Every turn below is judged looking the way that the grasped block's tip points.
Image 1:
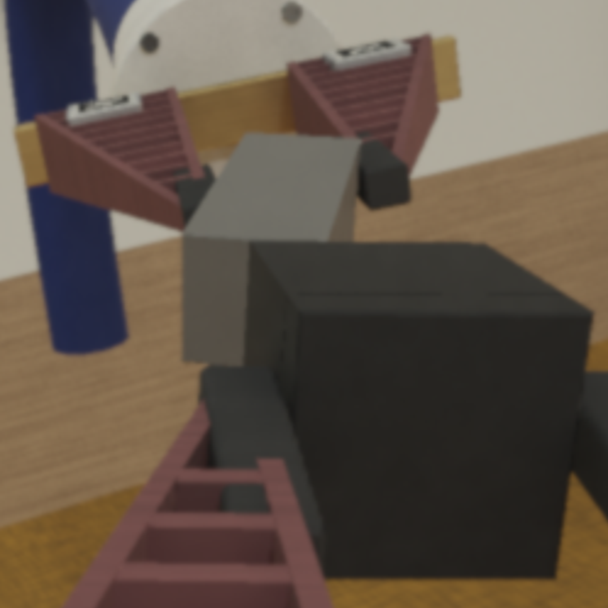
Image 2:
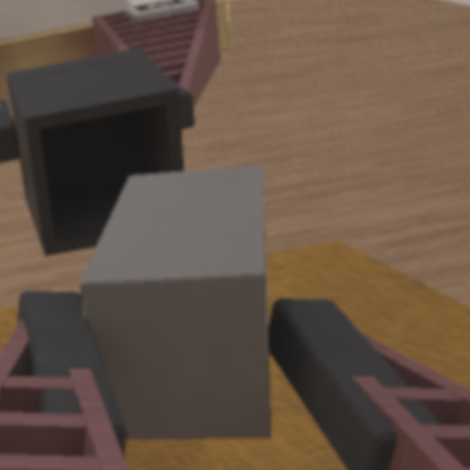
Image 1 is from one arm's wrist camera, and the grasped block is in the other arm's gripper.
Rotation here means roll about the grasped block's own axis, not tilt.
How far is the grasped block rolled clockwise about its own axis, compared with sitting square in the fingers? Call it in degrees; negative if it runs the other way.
-11
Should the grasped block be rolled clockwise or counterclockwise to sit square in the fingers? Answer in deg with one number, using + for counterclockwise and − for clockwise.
-11
